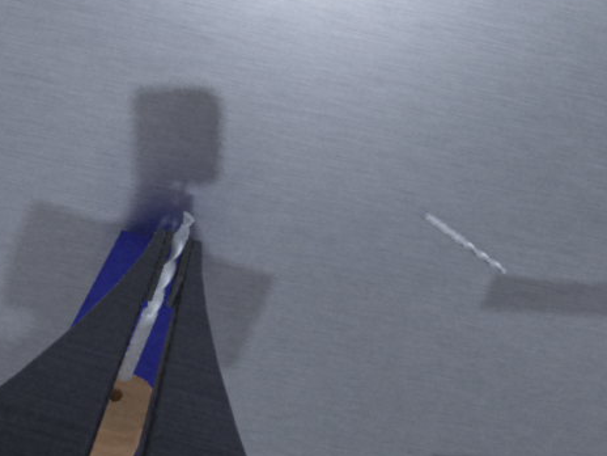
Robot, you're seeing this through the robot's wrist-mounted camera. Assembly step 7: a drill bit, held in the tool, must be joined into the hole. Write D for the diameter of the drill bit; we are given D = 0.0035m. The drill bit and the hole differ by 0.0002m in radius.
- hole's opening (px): (115, 394)
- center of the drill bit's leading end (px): (124, 376)
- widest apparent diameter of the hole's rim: 15 px
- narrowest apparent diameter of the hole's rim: 13 px
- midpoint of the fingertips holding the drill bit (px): (176, 246)
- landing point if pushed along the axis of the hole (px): (115, 401)
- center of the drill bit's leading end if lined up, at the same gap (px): (123, 370)
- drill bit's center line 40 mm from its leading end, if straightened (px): (168, 250)
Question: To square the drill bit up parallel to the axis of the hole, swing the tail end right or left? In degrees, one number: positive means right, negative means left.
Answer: -2.0
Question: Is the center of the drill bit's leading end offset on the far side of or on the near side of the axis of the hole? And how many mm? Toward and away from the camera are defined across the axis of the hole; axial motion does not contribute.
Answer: near side, 1.9 mm
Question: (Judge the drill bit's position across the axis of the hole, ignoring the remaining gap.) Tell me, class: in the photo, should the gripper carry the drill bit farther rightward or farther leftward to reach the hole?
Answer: It should carry it farther leftward.
